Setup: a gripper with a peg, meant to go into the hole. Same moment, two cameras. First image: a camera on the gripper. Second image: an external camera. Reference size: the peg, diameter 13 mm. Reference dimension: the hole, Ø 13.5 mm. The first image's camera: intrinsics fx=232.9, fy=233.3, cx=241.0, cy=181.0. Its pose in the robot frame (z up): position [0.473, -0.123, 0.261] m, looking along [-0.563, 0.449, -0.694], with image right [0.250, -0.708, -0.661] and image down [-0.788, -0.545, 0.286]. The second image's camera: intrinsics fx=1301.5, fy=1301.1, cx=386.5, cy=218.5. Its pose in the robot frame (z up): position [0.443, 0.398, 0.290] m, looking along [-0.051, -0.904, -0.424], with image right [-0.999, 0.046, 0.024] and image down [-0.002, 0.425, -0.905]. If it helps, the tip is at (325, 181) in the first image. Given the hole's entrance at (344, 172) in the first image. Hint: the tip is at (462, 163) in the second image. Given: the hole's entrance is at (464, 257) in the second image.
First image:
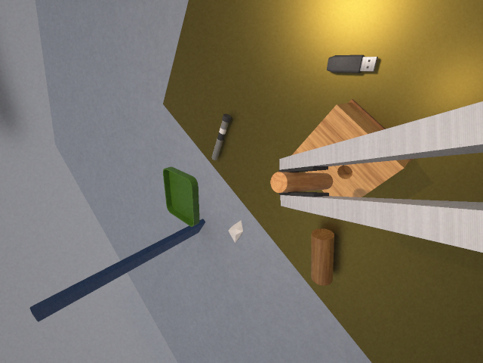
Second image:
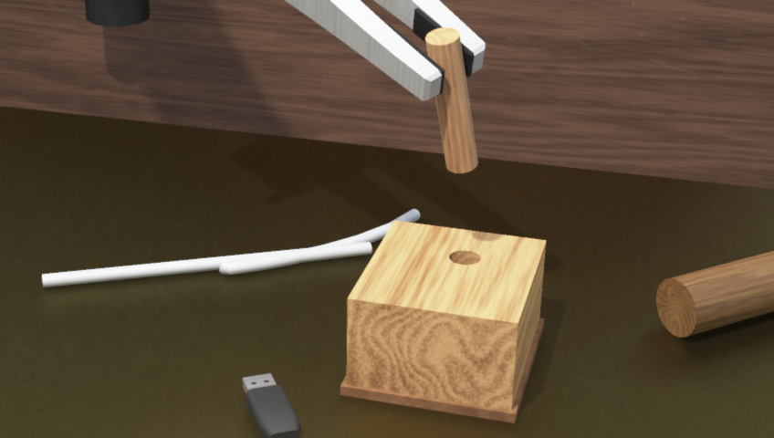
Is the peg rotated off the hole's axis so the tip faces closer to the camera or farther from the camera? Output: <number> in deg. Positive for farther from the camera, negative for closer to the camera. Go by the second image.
13
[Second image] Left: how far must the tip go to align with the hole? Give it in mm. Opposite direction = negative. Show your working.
Tip at (462, 163), hole at (464, 257)
Gap along the axis ≈ 43.7 mm
Pushed straight in, it lands at (457, 260)
Its miss has a component of 7.7 px left
Scale that way ≈ 2.39 px/mm
Offset = 7.7 / 2.39 = 3.2 mm
So: -3.2
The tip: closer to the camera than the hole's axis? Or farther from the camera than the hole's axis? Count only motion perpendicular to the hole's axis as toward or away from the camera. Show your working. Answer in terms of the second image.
The second image: tip at (462, 163), hole at (464, 257)
The first image: tip at (325, 181), hole at (344, 172)
Let g be the gap along the axis, d the offset away from the second image's camera, and s the offset to the right in the second image
s ≈ -3.2 mm
In the second image it looks 37.8 mm out along the axis: 0.89 g + 0.45 d = 37.8
In the first image it looks -3.4 mm across the axis (down is positive): 0.97 d + 0.23 s = -3.4
Solving: g = 43.9 mm, d = -2.7 mm
So: closer
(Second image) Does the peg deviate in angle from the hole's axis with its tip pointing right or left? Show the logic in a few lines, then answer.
Tip at (462, 163)
50 mm back along its center line: (445, 57)
If it were straight, that would be at (468, 45)
The difference has a component of 21.5 px left
At about 2.6 px/mm, that's 21.5 / 2.6 = 8.3 mm
Its rear end leans asin(8.3 / 50) = 10° that way, so its tip points right
So: right
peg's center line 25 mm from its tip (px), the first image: (308, 181)
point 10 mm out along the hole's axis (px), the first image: (340, 175)
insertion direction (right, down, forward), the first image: [0.66, -0.29, 0.69]
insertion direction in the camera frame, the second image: [-0.02, 0.91, 0.42]
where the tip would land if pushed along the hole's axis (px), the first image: (344, 167)
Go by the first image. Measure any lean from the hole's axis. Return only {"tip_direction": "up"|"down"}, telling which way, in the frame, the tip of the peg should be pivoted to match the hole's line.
{"tip_direction": "up"}
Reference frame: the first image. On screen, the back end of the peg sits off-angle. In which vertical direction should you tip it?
Down
